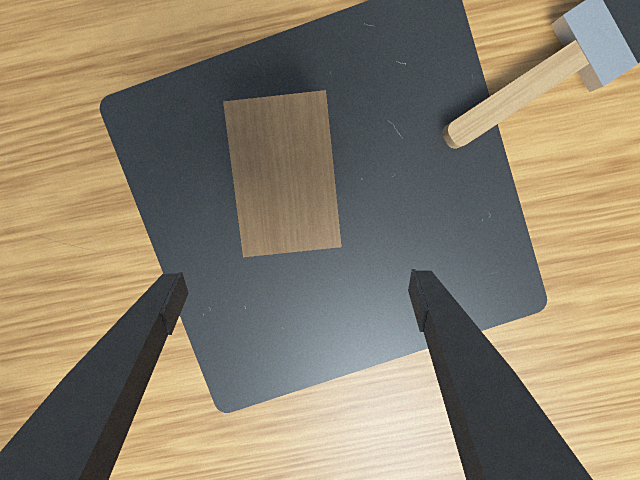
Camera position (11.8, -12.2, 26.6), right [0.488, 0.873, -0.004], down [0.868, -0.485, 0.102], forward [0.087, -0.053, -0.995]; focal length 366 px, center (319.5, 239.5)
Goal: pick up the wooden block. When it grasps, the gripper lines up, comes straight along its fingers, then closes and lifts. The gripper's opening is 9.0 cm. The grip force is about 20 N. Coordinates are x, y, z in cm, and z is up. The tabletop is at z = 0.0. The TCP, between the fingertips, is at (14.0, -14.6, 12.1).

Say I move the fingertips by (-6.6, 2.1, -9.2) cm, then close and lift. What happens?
It's held firmly, and lifts cleanly.

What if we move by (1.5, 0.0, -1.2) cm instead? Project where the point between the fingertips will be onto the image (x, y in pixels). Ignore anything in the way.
(316, 305)

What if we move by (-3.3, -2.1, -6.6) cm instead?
(244, 225)

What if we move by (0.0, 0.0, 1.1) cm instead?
(295, 287)

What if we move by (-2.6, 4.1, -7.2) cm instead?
(344, 183)
